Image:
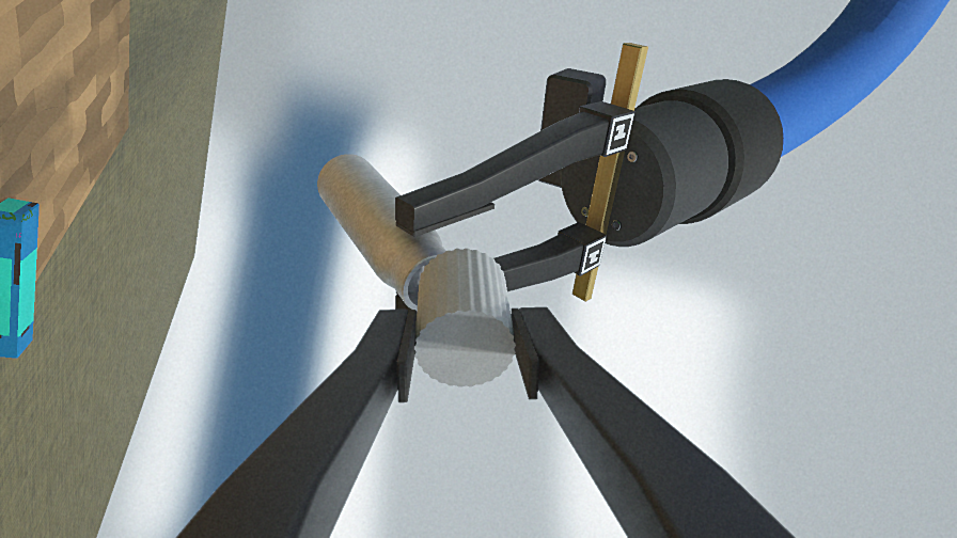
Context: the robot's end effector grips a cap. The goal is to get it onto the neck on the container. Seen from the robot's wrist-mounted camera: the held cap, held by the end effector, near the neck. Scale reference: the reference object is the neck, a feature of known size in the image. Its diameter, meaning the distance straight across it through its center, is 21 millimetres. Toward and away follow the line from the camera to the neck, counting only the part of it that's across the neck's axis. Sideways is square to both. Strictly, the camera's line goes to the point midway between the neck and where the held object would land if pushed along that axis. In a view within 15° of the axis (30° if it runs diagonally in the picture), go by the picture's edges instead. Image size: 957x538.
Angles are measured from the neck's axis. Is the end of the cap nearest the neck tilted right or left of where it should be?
right
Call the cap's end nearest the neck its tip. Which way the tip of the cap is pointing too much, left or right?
It points too much to the right.
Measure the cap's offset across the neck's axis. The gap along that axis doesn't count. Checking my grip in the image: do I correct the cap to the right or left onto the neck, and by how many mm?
Left, 7 mm
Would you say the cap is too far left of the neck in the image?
No
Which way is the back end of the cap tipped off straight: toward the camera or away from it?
The back end is tipped toward the camera.
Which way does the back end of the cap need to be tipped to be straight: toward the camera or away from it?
The back end needs to be tipped away from the camera.
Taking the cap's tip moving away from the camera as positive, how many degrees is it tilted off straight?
15°
